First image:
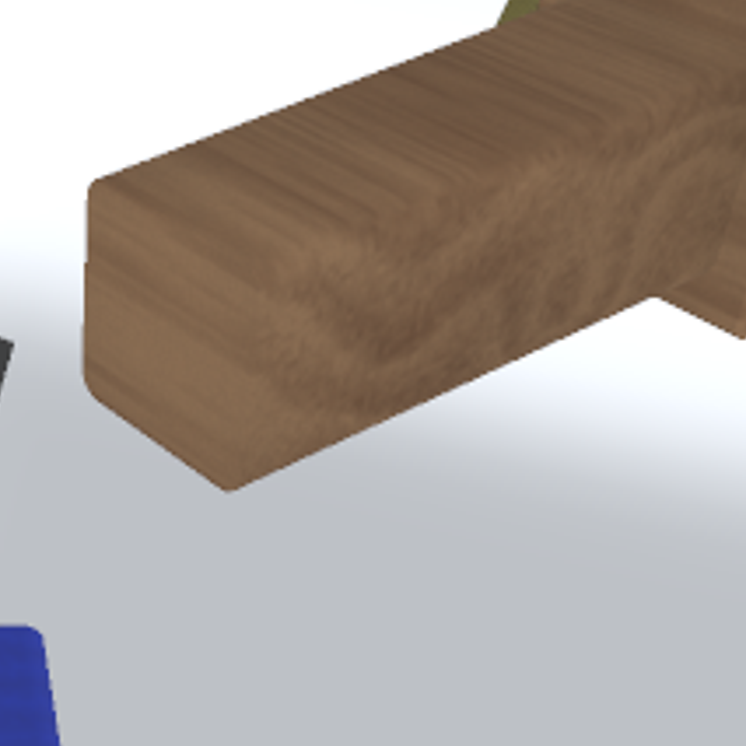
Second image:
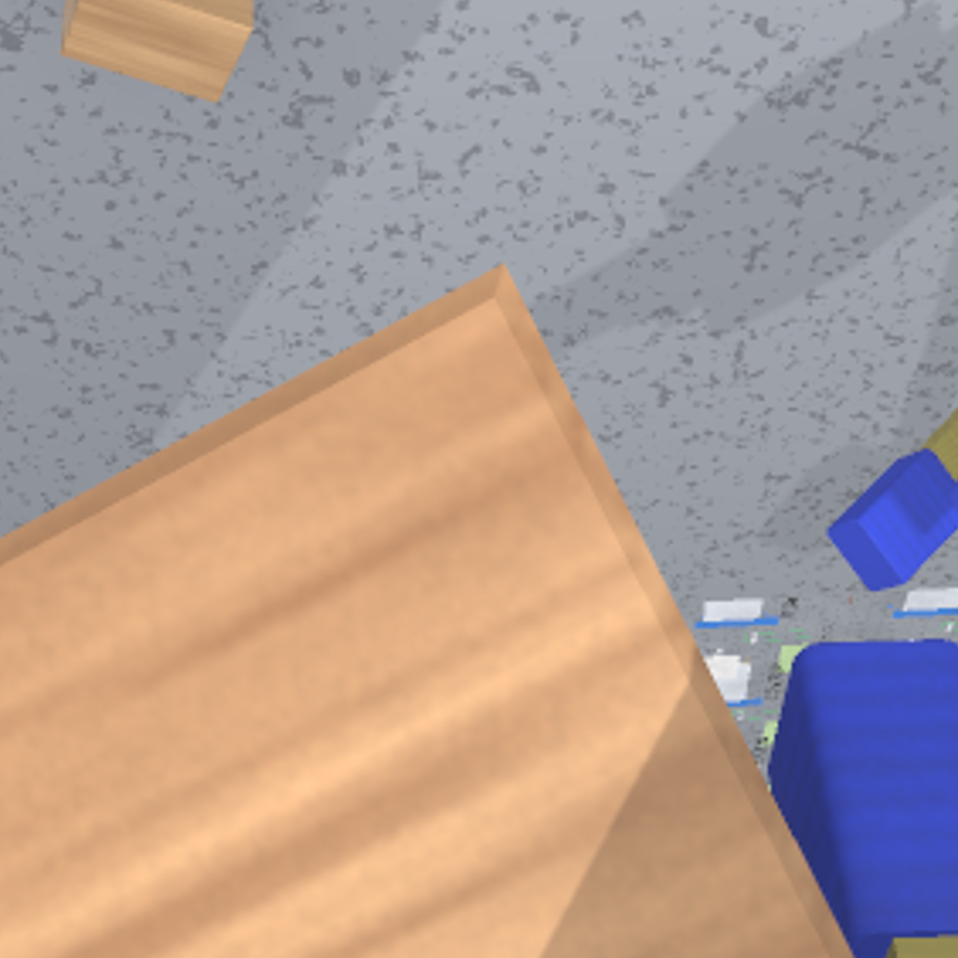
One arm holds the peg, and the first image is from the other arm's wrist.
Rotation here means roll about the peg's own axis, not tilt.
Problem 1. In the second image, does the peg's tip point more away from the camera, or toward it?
Away
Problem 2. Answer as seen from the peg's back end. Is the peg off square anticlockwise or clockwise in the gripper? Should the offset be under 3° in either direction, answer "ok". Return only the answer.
Anticlockwise
